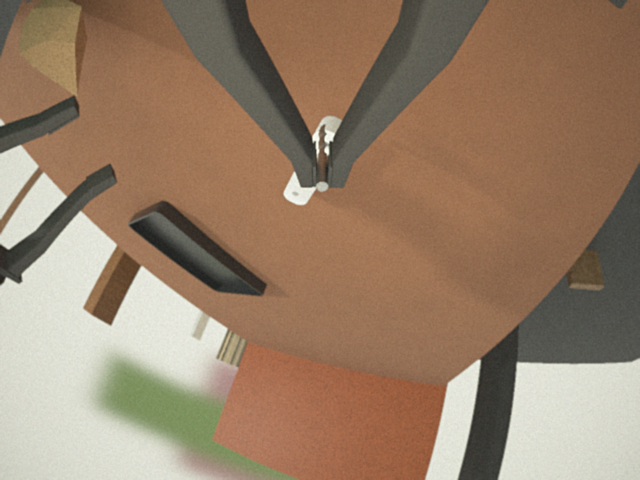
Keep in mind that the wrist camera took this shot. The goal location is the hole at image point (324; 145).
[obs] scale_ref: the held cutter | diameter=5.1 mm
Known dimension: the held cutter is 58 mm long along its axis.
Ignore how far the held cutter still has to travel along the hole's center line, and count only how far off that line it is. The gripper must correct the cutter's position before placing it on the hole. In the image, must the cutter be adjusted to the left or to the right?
To the right
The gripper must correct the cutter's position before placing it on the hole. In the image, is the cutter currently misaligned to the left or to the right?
To the left
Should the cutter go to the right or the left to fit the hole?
It should go to the right.
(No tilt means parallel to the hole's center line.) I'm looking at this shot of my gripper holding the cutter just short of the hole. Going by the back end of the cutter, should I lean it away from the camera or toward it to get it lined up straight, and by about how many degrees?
Away from the camera, 14°
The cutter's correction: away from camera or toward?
Away from the camera.
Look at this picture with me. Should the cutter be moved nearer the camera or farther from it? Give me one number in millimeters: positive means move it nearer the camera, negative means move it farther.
-15.1 mm
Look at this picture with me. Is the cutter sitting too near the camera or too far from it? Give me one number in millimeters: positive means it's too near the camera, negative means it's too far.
+15.1 mm
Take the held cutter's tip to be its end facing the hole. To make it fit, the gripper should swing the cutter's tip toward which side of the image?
Right
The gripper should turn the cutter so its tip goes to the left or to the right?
So the tip goes to the right.
